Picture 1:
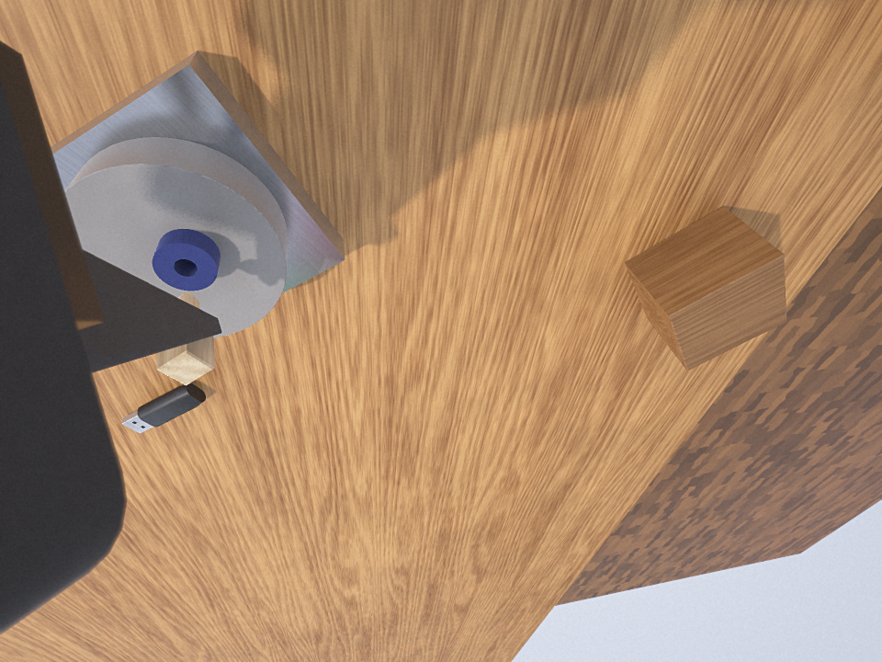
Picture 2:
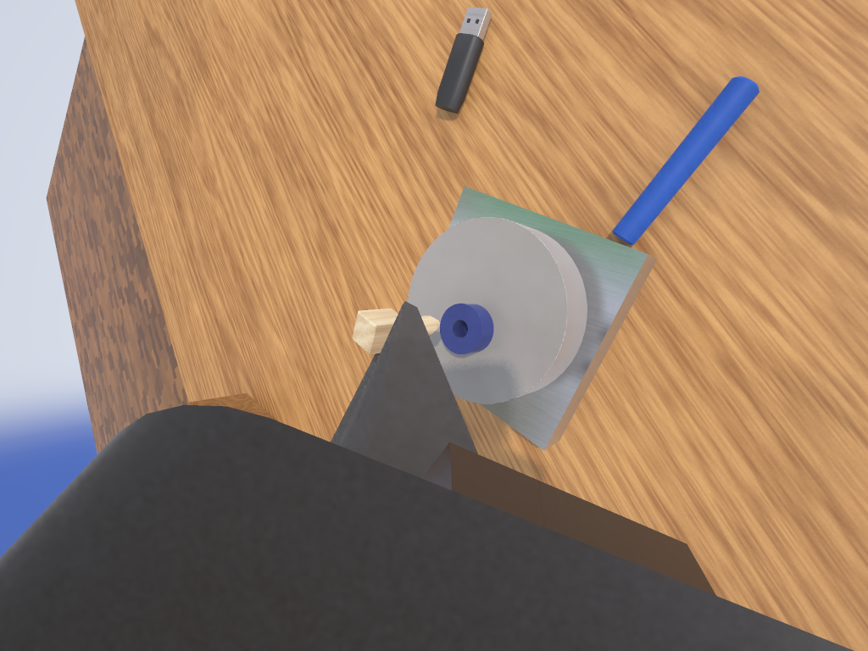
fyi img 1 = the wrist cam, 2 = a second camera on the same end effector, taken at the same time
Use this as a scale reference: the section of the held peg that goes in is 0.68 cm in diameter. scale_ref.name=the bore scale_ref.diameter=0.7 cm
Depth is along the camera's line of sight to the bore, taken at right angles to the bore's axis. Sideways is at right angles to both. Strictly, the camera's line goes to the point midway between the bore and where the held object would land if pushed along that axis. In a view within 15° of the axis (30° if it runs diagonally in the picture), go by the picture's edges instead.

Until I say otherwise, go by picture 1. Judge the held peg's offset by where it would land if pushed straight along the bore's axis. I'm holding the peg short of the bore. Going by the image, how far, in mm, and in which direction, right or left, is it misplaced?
2.7 mm, right

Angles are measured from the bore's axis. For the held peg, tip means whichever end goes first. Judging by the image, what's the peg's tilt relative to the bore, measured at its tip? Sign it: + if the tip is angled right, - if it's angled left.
-8°

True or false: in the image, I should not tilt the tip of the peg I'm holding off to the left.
True

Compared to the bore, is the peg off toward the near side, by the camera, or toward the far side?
Toward the far side, 2.5 mm.

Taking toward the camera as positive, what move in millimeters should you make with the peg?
2.5 mm
